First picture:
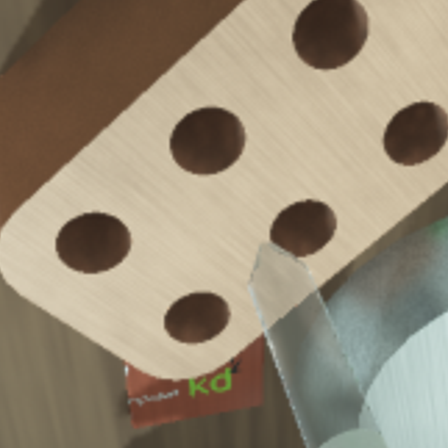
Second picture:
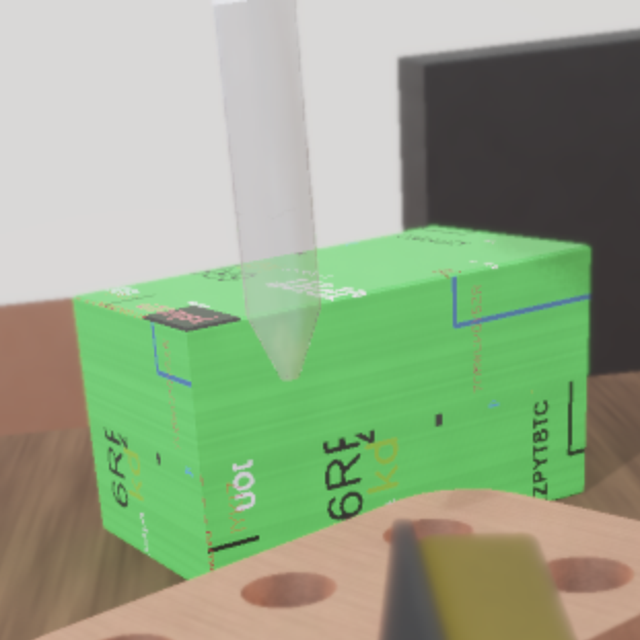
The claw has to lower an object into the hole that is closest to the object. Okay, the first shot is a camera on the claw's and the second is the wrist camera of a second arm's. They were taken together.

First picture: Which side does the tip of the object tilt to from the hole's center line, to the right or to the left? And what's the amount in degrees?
right, 2°

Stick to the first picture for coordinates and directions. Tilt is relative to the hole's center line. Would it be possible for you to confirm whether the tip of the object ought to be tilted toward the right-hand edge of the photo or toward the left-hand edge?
It ought to be tilted toward the left-hand edge.

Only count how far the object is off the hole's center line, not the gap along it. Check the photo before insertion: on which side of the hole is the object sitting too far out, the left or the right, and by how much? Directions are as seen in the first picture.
The right, 1 mm

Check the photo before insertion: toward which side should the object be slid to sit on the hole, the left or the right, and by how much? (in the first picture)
The left, 1 mm

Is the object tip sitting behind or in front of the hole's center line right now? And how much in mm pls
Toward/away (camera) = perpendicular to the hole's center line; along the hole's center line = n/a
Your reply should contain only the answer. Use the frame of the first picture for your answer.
behind, 2 mm
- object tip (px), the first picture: [266, 247]
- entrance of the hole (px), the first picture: [208, 141]
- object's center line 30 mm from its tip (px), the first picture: [330, 406]
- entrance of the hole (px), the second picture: [288, 589]
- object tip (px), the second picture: [290, 377]
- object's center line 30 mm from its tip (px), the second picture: [261, 81]
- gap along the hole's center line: 26 mm
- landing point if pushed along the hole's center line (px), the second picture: [304, 593]
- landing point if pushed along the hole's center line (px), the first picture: [220, 149]
